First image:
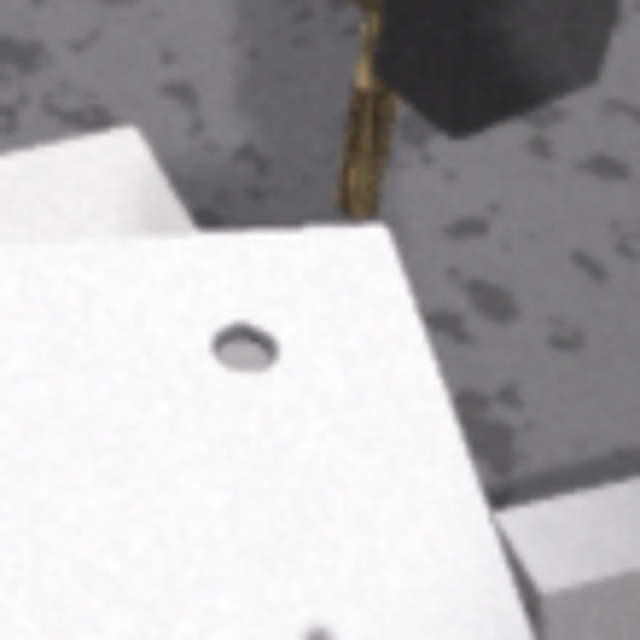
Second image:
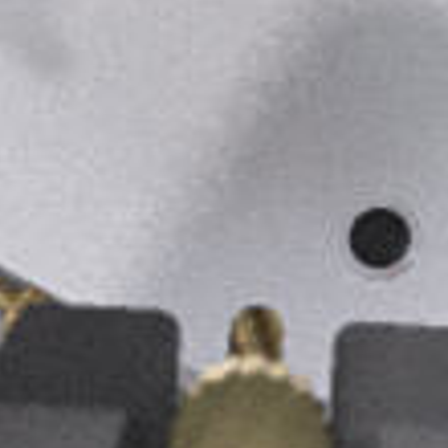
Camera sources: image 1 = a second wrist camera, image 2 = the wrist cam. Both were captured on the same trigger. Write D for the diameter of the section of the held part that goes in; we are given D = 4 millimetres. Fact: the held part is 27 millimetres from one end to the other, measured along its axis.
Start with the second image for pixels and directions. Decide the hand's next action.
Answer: Shift the held part 10 mm right and 1 mm toward the top of the picture. Then push it straight in.
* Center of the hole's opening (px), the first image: (245, 347)
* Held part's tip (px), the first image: (356, 203)
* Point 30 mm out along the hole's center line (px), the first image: (274, 123)
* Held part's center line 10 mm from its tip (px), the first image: (371, 117)
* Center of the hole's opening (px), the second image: (380, 240)
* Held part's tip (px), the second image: (257, 329)
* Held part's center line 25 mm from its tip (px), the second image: (250, 437)
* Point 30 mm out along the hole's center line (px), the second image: (400, 328)
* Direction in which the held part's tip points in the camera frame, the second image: [0.03, -0.30, 0.95]
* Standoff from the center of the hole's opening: 28 mm
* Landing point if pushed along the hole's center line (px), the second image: (262, 248)
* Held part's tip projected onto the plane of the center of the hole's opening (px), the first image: (319, 412)

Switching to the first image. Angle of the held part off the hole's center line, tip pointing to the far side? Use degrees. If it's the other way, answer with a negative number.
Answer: 0
